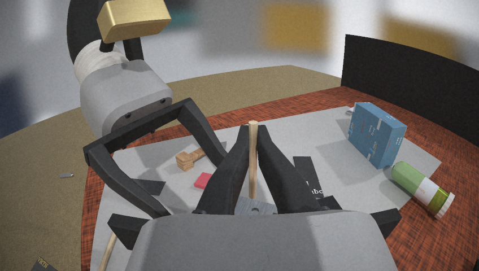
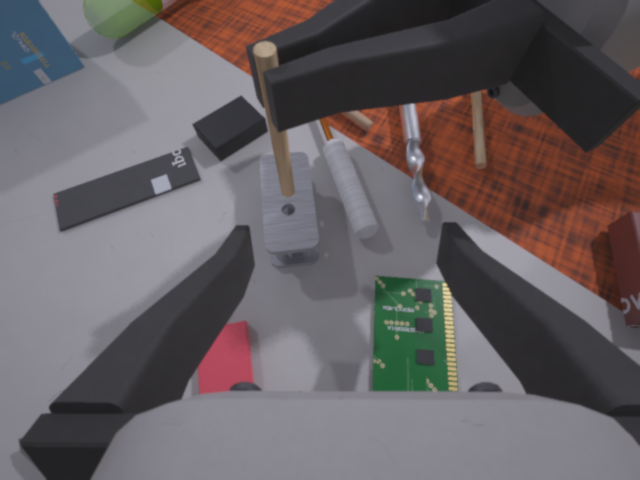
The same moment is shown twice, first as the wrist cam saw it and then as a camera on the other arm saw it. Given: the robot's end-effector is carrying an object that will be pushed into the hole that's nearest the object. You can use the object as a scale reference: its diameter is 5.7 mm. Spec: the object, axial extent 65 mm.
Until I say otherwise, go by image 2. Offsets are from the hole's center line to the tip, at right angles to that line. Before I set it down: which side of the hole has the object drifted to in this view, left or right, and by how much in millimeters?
Right, 1 millimeter
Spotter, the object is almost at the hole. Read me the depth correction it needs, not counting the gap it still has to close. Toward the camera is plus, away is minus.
-2 mm
